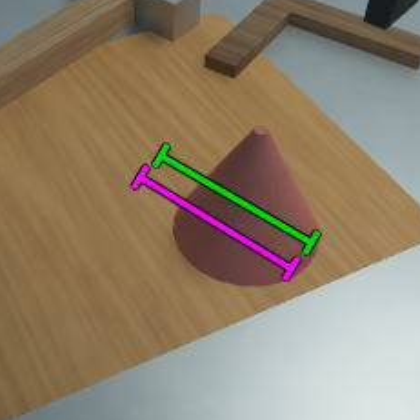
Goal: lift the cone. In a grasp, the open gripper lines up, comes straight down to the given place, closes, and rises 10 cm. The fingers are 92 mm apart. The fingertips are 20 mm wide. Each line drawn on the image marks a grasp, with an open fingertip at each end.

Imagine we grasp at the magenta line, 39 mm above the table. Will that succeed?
No
